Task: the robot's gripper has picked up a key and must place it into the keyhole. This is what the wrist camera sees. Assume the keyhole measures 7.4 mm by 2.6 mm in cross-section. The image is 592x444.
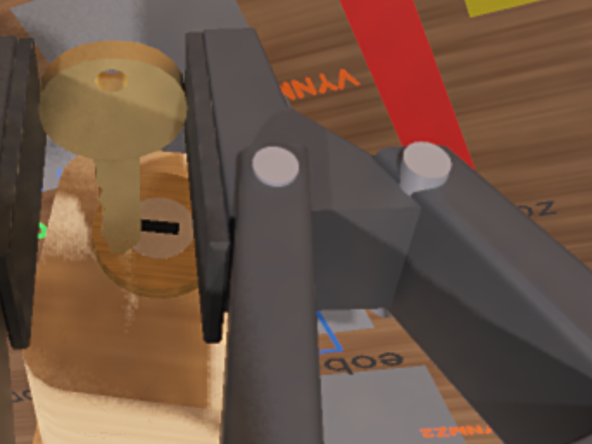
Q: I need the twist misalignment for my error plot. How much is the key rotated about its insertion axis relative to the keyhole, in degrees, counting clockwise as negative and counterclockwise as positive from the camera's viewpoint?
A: 9°
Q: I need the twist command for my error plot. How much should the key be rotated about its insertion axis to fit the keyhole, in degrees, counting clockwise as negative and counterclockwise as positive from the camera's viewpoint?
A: -9°
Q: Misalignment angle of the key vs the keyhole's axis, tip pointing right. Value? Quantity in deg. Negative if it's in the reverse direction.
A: -1
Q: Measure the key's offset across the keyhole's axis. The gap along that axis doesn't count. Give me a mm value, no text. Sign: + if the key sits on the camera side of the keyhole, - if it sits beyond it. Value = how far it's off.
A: 15.7
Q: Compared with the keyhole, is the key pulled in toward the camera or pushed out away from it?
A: Pulled in
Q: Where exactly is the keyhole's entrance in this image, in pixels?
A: x=159, y=227
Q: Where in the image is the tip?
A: x=117, y=246
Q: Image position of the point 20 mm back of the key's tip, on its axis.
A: x=114, y=163
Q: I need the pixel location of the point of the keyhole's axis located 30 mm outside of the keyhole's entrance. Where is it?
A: x=158, y=115
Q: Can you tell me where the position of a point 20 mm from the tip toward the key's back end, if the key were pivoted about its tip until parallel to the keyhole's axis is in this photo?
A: x=112, y=163
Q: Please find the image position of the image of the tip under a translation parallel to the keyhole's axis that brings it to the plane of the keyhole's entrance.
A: x=121, y=308
